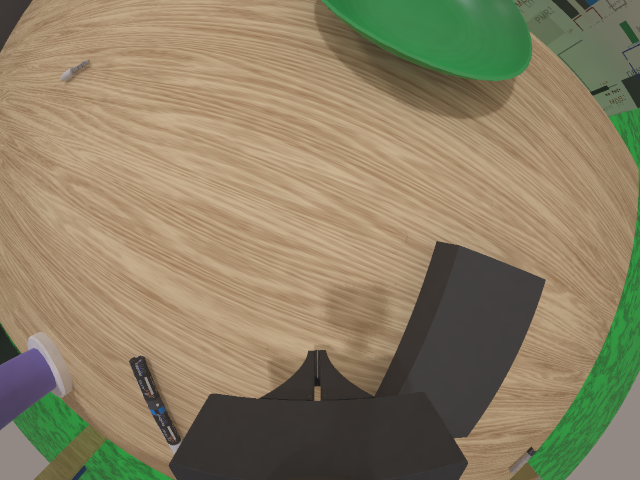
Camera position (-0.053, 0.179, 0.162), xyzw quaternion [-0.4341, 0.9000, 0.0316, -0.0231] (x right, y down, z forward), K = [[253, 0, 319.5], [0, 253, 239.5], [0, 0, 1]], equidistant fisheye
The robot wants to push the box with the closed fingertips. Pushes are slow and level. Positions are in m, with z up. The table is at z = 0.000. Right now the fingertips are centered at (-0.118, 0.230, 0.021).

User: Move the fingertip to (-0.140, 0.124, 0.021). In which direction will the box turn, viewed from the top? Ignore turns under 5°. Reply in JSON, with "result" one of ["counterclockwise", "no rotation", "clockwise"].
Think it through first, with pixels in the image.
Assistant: The push goes from (317, 354) to (466, 274).
In the image, it goes mostly right.
The center of mass is at (460, 355). Projected to the push's height, it's at (464, 359).
The push's line passes above the center of mass.
Pushing right, above the center of mass, turns it clockwise.
Answer: {"result": "clockwise"}

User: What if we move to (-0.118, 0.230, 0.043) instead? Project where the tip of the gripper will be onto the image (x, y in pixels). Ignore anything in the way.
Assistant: (317, 373)
